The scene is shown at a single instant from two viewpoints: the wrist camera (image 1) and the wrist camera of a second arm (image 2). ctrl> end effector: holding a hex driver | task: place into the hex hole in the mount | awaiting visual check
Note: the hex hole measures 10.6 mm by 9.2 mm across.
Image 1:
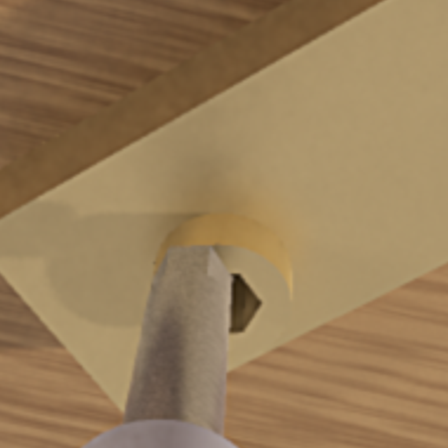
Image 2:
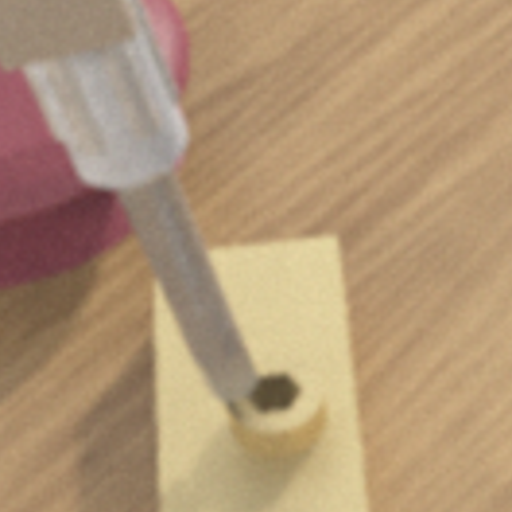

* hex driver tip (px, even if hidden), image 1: [192, 276]
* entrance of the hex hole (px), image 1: [220, 304]
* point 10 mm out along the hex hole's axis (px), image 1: [217, 352]
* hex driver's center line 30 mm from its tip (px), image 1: [178, 388]
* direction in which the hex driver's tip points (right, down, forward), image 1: [0.00, -0.33, 0.94]
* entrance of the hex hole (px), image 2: [274, 392]
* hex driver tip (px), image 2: [234, 386]
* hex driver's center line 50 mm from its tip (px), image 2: [139, 167]
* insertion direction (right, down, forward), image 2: [-0.01, 0.63, 0.77]
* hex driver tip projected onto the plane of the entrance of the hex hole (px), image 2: [236, 395]
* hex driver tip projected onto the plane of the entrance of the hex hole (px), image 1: [193, 264]
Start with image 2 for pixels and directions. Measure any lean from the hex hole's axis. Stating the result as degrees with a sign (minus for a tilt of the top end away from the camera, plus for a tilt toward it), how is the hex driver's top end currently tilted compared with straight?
-8°
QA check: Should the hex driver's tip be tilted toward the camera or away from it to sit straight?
The tip should be tilted 8° away from the camera.
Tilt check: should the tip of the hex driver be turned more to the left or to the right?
left
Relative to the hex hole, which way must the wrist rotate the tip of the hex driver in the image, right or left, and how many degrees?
Left, 9 degrees
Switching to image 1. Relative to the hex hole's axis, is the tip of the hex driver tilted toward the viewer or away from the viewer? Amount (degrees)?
away, 12 degrees
